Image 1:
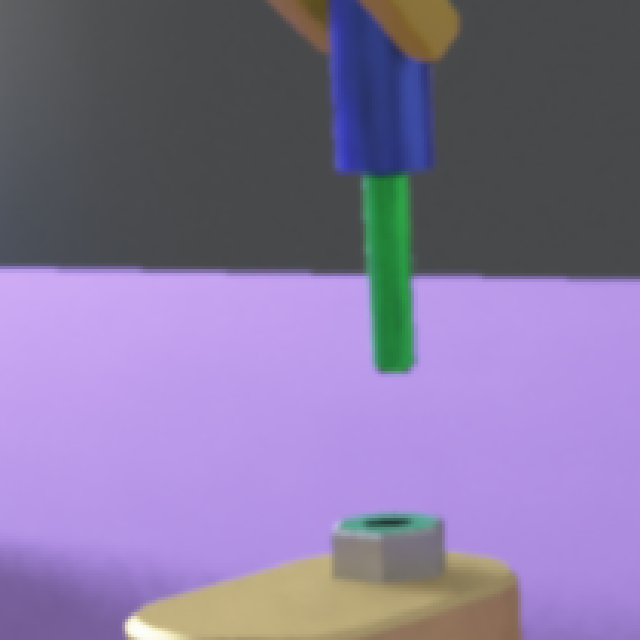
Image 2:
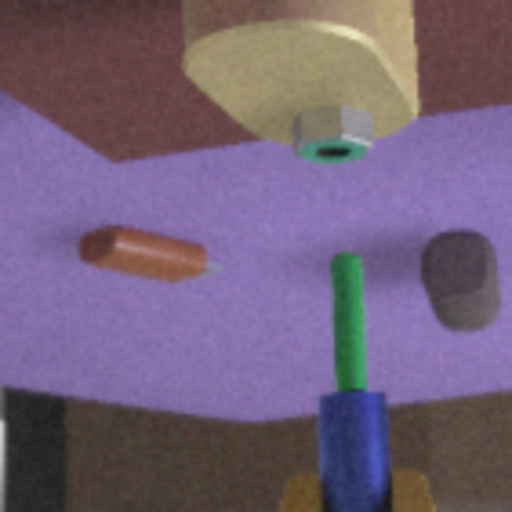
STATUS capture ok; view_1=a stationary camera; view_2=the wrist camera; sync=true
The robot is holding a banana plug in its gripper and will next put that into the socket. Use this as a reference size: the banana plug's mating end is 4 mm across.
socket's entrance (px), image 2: (333, 151)
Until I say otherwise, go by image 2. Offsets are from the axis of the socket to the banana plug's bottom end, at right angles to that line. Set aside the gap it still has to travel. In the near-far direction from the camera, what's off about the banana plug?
It's too far from the camera.
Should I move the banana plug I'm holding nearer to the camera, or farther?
I should move it nearer.
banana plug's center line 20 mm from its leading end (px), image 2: (352, 412)
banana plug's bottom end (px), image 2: (345, 255)
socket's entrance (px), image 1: (387, 522)
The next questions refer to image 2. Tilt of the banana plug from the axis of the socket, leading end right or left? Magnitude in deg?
0.0°
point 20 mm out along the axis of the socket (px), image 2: (339, 304)
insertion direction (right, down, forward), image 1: [0.01, 0.97, 0.23]
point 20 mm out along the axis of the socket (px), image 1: (377, 298)
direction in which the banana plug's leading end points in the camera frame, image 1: [0.01, 0.97, 0.23]
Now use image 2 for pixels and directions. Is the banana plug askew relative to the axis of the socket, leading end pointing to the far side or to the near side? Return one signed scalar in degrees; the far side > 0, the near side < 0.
0.0
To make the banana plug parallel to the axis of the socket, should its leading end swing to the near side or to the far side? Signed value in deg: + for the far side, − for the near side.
0.0
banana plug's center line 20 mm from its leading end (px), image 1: (384, 144)
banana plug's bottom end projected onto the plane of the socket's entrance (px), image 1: (401, 517)
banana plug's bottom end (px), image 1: (394, 371)
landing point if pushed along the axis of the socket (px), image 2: (341, 157)
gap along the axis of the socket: 13.2 mm
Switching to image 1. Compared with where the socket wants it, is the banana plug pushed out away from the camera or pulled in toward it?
Pushed out
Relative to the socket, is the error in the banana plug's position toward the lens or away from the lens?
Away from the lens
